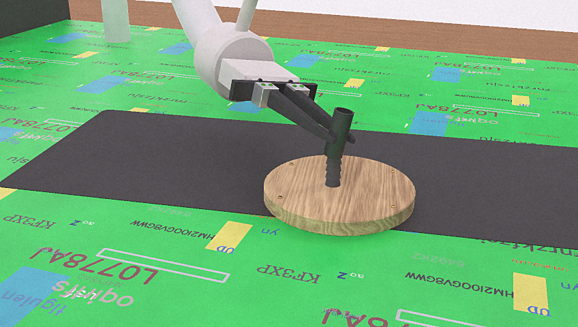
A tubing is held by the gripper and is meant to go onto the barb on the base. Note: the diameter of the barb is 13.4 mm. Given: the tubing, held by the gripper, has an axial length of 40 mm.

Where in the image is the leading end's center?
(332,155)
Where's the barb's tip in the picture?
(334,156)
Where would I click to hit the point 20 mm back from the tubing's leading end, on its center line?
(338,133)
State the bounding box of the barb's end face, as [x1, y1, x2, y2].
[327, 153, 340, 158]
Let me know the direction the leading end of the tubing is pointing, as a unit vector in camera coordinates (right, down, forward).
[-0.21, 0.90, 0.39]
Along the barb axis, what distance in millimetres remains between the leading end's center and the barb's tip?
1.7 mm
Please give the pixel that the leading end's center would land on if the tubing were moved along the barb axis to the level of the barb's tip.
(332,157)
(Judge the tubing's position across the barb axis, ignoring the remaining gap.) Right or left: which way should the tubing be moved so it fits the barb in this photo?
right
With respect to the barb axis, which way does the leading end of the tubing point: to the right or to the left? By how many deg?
11 deg left
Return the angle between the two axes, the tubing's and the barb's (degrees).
11
